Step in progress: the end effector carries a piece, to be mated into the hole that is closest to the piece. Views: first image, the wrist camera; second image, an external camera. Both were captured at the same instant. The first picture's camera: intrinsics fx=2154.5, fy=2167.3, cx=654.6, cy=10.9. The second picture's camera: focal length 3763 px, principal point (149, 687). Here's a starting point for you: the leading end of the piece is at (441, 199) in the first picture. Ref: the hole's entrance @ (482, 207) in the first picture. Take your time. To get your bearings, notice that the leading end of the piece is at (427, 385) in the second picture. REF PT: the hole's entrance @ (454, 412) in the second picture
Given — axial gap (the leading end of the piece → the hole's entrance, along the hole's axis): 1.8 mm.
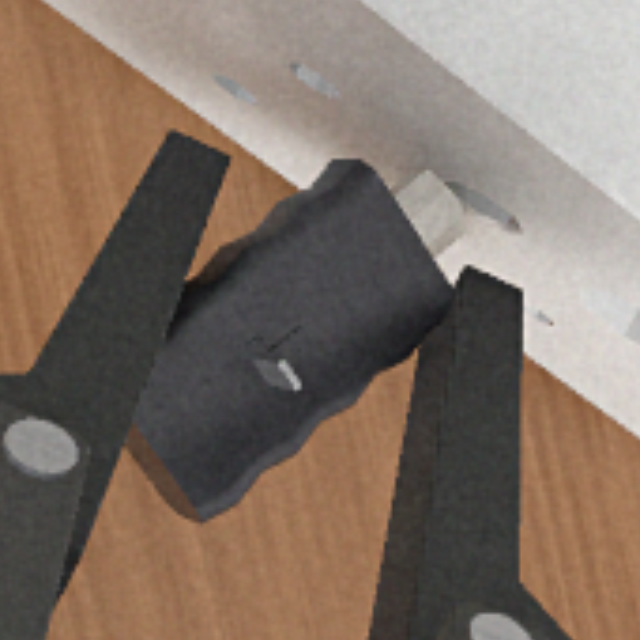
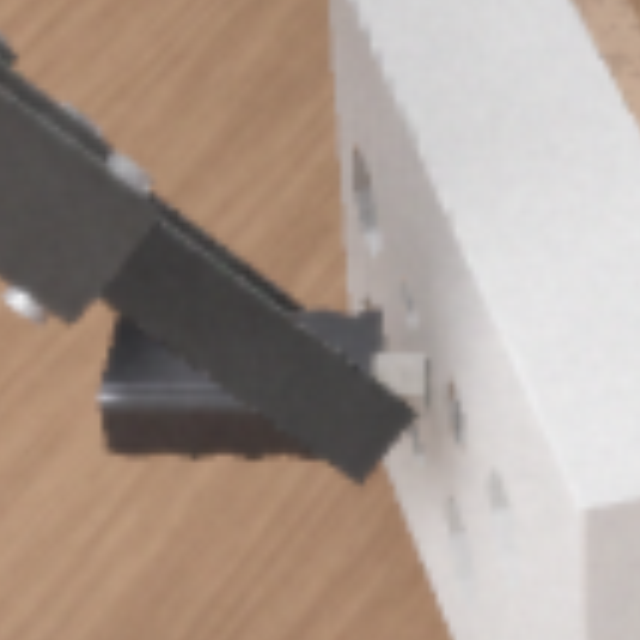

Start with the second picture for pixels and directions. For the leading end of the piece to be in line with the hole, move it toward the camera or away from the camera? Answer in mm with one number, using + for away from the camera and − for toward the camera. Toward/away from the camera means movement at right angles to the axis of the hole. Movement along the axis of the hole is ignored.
-2.4

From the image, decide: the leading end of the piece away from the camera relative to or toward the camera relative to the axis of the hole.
away

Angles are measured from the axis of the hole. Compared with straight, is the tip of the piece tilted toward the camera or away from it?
The tip is tilted 15° toward the camera.

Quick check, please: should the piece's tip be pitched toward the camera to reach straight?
No

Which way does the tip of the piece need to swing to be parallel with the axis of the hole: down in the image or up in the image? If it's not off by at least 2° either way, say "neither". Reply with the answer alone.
up

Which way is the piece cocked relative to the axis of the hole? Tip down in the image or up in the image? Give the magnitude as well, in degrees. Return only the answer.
down, 12°
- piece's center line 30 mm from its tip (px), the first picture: (156, 432)
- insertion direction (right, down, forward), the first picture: [0.48, -0.80, 0.36]
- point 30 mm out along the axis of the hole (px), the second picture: (159, 471)
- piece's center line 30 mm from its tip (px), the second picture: (130, 382)
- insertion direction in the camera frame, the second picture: [0.98, -0.20, 0.08]
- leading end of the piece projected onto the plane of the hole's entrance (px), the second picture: (444, 382)
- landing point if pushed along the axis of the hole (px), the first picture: (452, 181)

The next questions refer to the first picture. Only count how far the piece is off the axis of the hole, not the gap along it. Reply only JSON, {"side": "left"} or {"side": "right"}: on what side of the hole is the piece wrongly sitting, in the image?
{"side": "left"}
